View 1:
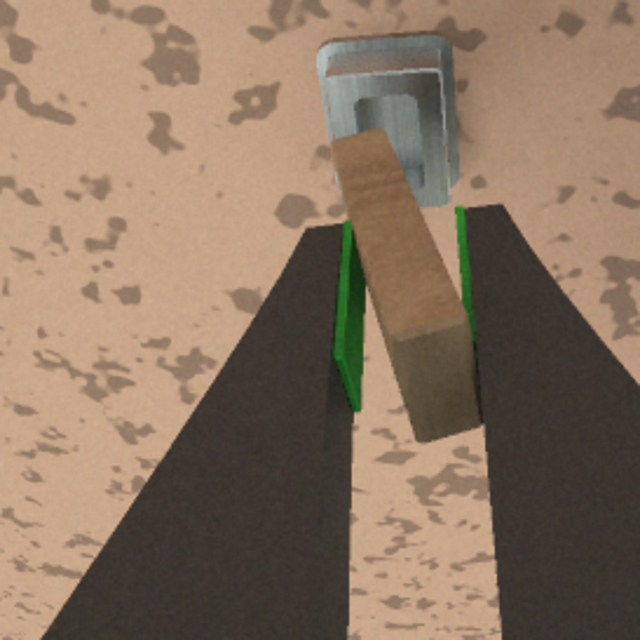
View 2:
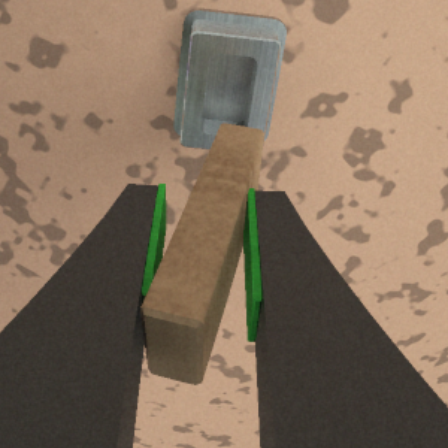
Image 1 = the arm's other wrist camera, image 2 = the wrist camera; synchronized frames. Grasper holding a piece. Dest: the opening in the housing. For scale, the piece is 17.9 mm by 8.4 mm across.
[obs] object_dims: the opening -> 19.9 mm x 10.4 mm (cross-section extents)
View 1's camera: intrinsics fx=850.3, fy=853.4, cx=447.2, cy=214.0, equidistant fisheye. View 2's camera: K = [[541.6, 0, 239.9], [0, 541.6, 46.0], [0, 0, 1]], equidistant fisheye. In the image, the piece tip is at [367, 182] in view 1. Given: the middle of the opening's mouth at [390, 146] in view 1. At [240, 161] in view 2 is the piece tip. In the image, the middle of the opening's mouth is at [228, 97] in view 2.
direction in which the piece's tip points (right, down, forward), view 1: [-0.26, -0.53, 0.81]

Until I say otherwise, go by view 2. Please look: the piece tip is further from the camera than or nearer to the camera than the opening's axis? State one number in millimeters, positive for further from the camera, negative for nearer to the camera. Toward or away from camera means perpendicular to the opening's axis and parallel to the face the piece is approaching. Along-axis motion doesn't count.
+6

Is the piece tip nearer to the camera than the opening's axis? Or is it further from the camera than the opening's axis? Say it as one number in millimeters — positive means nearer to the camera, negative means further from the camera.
-6

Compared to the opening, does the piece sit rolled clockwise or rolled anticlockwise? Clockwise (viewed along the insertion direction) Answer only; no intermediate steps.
anticlockwise

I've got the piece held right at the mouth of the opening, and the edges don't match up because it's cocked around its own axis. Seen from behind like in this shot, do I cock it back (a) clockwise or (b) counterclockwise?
a

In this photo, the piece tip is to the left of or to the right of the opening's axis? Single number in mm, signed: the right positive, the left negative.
+2

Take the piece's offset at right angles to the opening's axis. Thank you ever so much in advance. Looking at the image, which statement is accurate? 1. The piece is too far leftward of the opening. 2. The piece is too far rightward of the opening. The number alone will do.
2
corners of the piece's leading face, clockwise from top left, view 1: [333, 141], [379, 129], [398, 221], [355, 232]

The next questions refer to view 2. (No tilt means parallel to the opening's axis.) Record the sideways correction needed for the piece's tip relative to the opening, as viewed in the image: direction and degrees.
Left, 14.0°

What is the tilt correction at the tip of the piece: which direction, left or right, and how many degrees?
Left, 14.0°

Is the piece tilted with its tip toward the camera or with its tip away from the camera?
It's tilted 3.9° with its tip toward the camera.

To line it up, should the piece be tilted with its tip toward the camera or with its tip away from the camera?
Tilt it 3.9° with its tip away from the camera.
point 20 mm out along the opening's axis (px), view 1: [388, 223]
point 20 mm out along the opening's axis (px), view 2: [229, 146]
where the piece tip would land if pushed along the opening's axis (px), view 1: [370, 121]
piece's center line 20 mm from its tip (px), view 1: [394, 258]
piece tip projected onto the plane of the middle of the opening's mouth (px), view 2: [237, 119]
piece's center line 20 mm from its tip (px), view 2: [215, 232]

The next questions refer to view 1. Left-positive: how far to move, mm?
-3 mm
